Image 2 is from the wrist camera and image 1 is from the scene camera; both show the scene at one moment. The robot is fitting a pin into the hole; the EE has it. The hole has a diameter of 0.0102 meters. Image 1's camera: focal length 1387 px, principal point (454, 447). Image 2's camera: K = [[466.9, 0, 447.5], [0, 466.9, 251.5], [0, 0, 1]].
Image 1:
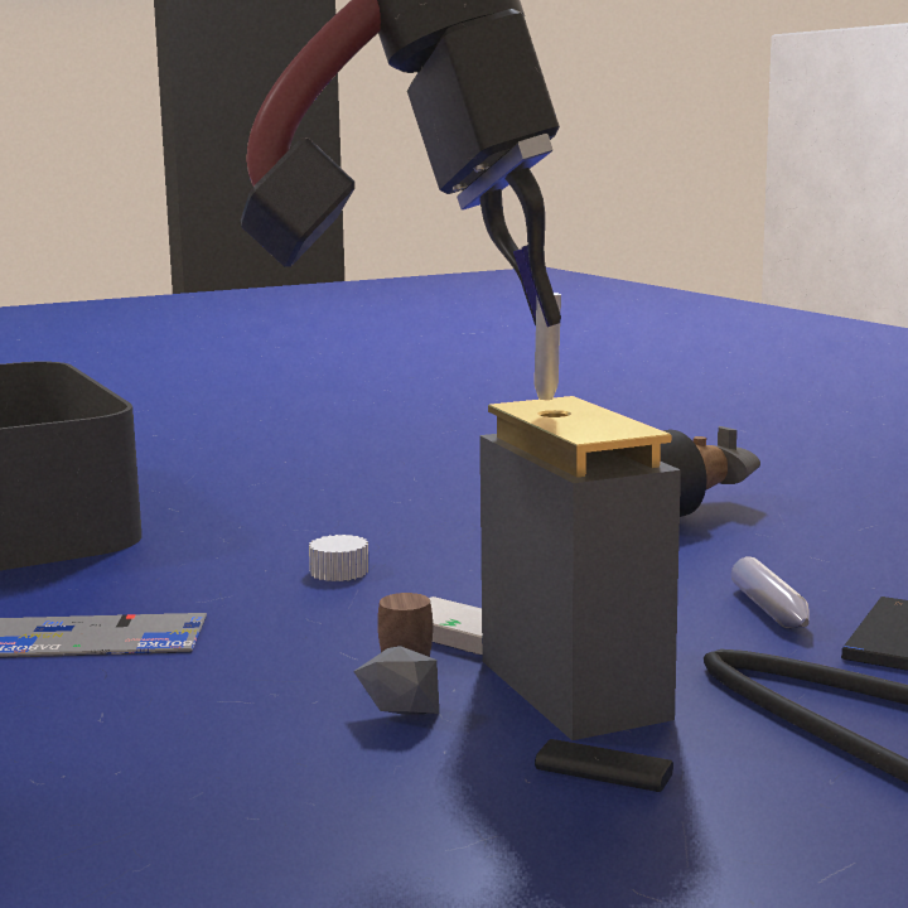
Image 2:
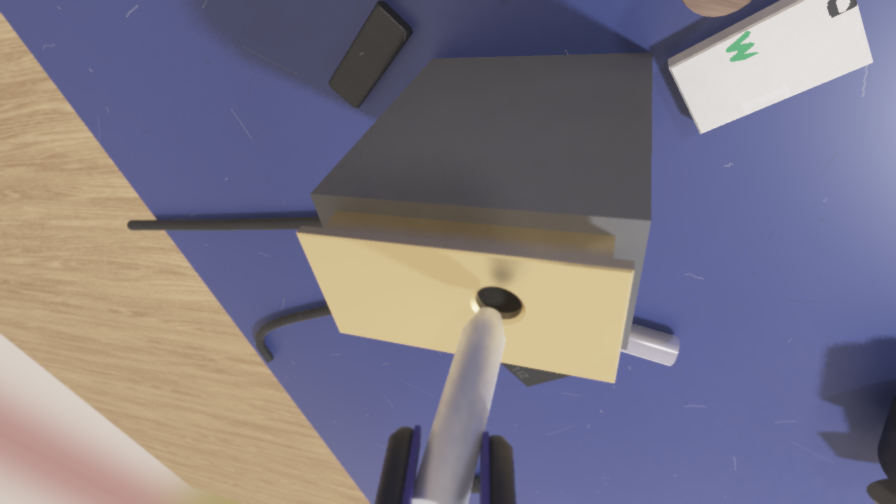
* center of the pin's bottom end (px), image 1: (545, 399)
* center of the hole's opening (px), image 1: (554, 413)
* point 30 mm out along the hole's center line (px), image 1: (554, 328)
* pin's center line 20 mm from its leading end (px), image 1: (547, 341)
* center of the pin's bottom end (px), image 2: (489, 315)
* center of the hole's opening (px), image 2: (497, 306)
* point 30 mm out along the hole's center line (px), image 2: (455, 438)
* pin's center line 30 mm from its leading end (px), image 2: (448, 466)
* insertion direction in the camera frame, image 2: [0.31, -0.65, 0.69]
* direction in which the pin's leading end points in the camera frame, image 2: [0.27, -0.69, 0.67]
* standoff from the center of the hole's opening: 5.5 mm
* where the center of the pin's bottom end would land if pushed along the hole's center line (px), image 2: (495, 295)
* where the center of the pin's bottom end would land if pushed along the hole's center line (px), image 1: (545, 414)
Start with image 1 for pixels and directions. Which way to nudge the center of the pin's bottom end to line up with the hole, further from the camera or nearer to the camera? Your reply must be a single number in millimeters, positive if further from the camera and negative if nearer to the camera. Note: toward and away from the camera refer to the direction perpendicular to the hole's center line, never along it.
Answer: +1.6
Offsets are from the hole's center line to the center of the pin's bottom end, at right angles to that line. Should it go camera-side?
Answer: No.
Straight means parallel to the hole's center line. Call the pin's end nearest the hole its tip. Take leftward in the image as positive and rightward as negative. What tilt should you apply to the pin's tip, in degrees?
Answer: -1.8°
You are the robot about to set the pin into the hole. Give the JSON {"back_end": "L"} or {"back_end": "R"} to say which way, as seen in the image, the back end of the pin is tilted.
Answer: {"back_end": "R"}
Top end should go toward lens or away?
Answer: toward
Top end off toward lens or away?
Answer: away
